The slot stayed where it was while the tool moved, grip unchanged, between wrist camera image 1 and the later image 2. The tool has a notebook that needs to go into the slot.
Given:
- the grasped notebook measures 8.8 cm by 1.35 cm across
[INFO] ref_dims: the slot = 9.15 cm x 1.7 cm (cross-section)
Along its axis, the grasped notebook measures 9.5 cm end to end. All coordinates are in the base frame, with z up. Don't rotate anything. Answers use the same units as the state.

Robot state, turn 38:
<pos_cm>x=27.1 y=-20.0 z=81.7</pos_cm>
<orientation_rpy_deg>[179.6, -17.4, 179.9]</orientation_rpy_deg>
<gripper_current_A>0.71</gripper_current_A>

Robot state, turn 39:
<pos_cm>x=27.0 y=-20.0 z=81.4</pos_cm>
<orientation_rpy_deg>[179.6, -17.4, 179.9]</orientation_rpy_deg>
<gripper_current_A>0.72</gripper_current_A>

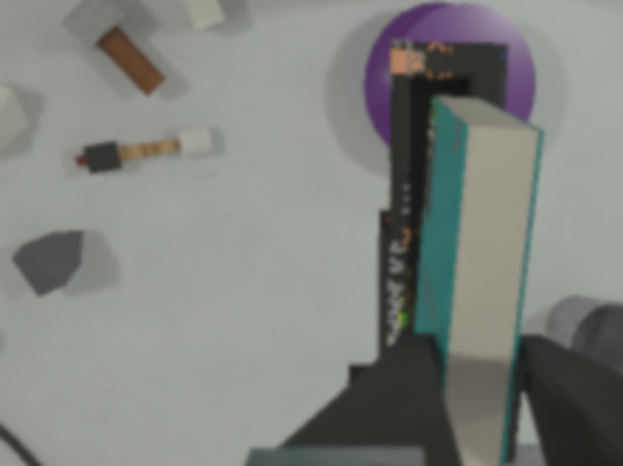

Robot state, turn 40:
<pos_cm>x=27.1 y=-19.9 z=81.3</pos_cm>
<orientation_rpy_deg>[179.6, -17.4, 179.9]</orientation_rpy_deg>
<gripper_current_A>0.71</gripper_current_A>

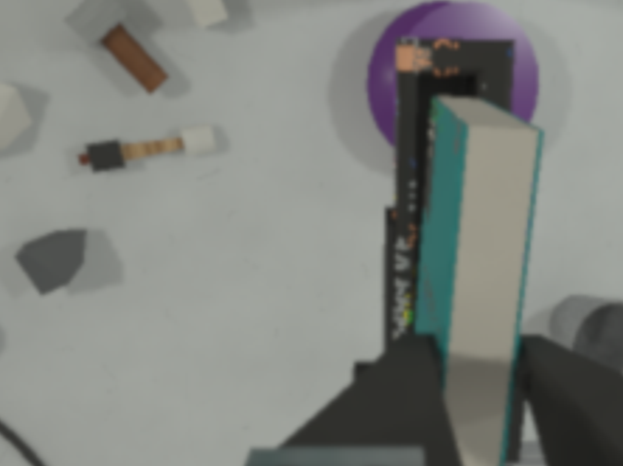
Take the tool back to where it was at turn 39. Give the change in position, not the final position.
x=-0.1 y=-0.1 z=0.1
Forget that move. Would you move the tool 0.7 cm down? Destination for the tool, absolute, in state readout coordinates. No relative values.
x=27.1 y=-19.9 z=80.6
